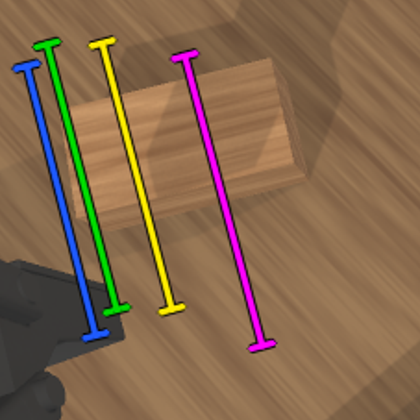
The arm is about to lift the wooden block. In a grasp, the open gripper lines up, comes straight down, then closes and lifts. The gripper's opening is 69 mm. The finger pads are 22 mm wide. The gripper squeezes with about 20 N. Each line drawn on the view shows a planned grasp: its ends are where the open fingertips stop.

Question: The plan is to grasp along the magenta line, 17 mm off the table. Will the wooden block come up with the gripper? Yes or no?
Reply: No
